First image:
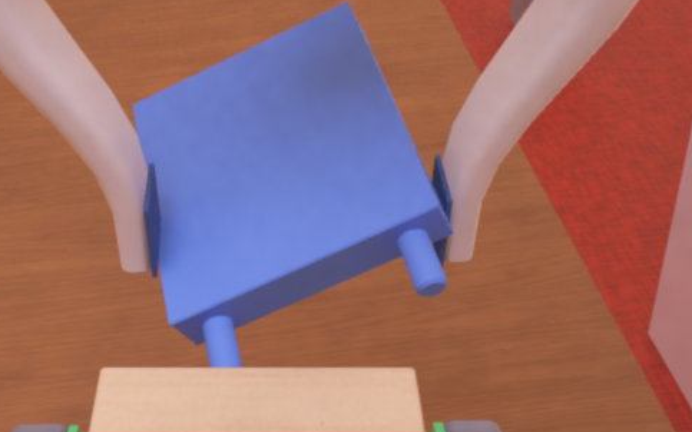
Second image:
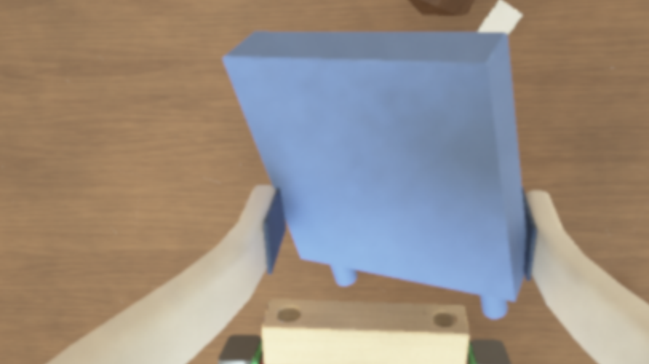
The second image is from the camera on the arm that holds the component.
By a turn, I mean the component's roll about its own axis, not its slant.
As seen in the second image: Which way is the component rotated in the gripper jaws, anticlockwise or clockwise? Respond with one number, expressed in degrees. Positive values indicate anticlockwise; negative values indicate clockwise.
-23
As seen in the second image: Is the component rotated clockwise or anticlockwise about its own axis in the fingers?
Clockwise
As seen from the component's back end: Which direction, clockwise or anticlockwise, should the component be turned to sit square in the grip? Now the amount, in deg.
23° anticlockwise
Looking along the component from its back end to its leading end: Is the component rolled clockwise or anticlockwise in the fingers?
Clockwise
